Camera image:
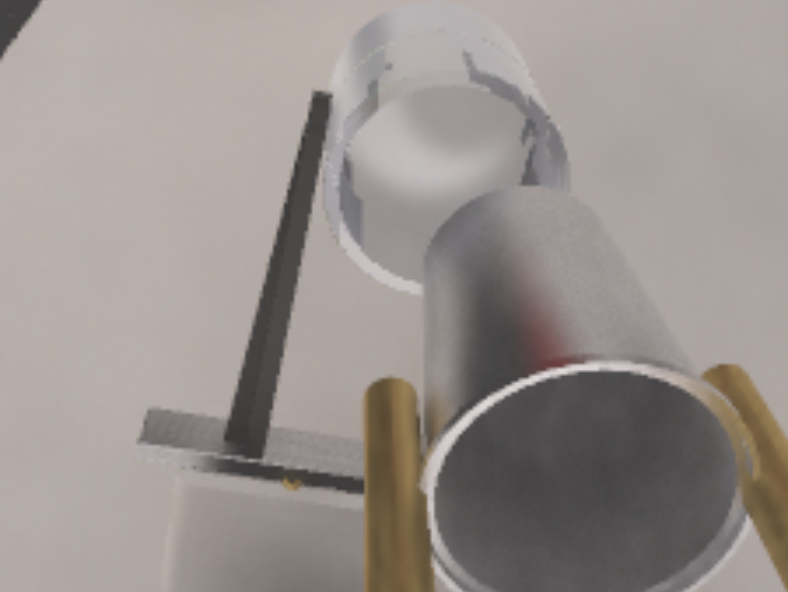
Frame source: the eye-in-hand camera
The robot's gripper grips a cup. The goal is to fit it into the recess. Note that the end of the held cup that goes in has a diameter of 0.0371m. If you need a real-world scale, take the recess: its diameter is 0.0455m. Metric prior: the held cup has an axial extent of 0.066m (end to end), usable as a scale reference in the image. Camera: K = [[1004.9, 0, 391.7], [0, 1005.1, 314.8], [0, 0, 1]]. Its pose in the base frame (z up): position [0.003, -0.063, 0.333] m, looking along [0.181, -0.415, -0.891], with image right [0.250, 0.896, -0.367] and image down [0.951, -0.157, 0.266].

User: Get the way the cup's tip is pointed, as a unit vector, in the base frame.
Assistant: [-0.33, -0.31, -0.89]
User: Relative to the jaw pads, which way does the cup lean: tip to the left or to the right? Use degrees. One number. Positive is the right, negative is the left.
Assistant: 0
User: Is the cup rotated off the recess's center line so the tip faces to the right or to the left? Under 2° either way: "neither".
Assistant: neither
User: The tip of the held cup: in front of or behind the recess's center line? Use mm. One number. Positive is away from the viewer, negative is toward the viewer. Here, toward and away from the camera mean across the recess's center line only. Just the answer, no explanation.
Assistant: 8.5
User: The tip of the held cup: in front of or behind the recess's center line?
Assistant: Behind
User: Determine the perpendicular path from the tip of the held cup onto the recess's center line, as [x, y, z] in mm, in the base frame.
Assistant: [-7.9, -8.5, 5.8]
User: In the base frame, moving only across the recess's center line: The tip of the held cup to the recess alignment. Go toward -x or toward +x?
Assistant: -x
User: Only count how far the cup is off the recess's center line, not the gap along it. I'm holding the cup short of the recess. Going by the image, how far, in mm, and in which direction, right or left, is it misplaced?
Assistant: 9.9 mm, right
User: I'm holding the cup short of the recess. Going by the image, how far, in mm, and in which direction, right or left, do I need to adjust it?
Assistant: 9.9 mm, left
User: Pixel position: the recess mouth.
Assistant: [446, 190]
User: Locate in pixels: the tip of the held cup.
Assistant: [519, 276]
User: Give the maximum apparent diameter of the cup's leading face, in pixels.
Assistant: 197 px
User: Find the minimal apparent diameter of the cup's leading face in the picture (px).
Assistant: 170 px
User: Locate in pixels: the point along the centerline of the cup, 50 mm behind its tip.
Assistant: [566, 436]
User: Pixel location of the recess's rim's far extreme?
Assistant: [470, 281]
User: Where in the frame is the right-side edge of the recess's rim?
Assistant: [552, 163]
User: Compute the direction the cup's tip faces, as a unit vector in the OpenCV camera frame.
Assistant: [-0.03, -0.50, 0.86]
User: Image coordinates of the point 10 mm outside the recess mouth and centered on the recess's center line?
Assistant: [450, 210]
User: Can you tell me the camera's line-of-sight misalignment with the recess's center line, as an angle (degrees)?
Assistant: 24°
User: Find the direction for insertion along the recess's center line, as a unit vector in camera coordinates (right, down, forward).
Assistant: [-0.03, -0.50, 0.86]
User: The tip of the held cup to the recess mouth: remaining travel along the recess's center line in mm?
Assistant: 28.4 mm
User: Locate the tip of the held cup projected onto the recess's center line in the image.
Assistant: [458, 250]
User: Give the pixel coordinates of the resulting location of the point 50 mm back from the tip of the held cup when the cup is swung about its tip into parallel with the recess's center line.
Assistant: [566, 436]
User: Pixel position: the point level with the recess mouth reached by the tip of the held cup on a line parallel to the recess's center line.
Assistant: [500, 214]
